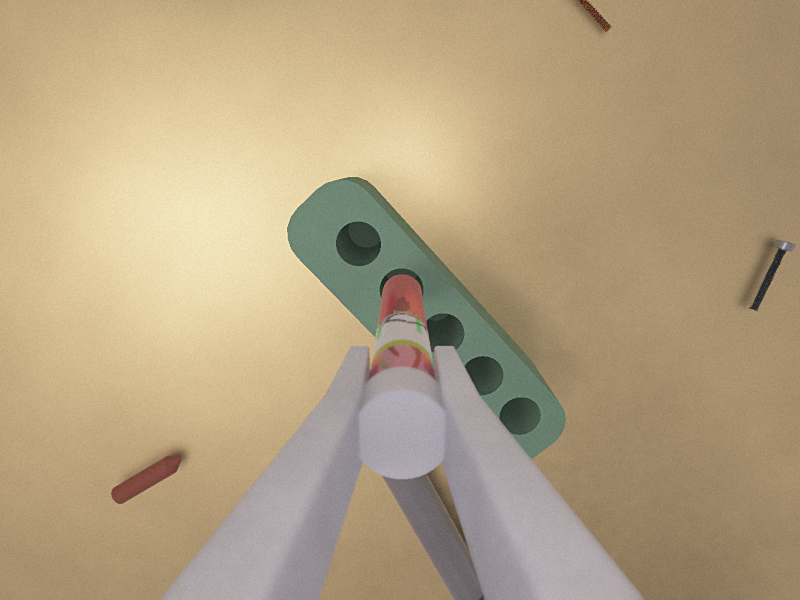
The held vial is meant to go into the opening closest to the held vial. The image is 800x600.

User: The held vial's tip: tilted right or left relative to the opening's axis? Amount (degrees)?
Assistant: 0°
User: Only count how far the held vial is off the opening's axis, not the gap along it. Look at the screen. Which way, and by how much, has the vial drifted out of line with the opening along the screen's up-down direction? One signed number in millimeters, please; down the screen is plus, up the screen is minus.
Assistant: -1.0 mm
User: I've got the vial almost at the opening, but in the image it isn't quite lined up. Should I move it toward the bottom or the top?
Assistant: bottom
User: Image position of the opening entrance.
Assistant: (401, 290)
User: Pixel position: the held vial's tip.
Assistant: (402, 292)
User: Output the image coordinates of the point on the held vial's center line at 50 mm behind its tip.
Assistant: (402, 341)
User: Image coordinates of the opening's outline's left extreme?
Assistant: (379, 290)
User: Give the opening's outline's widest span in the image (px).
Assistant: 44 px
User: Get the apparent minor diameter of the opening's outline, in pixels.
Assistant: 42 px
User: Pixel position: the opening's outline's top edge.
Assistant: (401, 268)
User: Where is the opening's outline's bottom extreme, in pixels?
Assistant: (401, 311)
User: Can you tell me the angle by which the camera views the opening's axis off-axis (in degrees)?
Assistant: 14°
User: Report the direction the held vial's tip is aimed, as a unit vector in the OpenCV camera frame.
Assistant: [0.00, -0.25, 0.97]
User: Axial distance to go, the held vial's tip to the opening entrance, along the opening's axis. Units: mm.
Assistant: Can't tell exactly from nearly end-on: roughly 4 to 24 mm. A side view would help.
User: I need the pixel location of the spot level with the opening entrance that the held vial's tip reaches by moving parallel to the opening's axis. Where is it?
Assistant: (402, 287)
